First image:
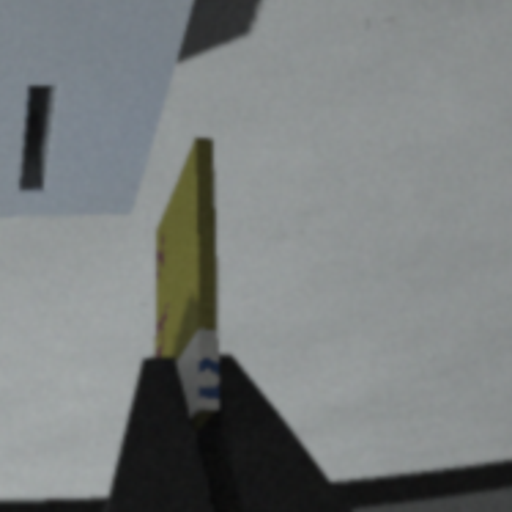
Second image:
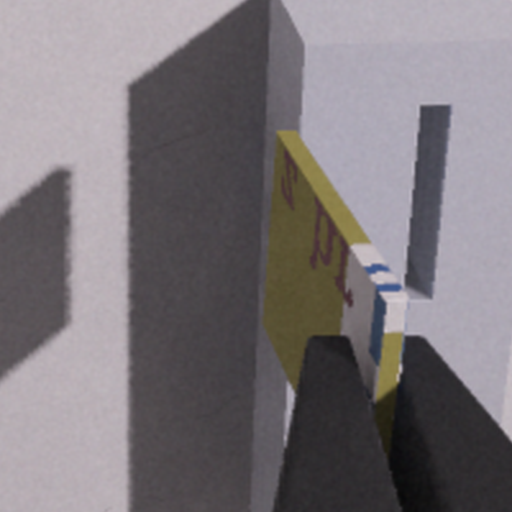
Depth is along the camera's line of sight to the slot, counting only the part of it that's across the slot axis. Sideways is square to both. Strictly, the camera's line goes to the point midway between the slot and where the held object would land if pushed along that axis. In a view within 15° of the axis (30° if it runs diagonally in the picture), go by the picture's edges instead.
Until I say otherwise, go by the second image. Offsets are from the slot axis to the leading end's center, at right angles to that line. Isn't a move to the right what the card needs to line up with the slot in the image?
Yes
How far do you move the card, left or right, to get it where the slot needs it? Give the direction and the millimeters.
15.9 mm right
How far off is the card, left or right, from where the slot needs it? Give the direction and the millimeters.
15.9 mm left
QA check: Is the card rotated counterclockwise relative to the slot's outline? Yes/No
No
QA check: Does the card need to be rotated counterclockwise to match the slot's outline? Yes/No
Yes
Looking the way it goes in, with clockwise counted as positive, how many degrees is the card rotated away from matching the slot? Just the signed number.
+2
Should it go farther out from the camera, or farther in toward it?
Farther out from the camera, 8.5 mm.
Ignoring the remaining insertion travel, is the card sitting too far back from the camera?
No.
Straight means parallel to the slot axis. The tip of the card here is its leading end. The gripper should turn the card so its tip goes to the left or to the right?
So the tip goes to the right.
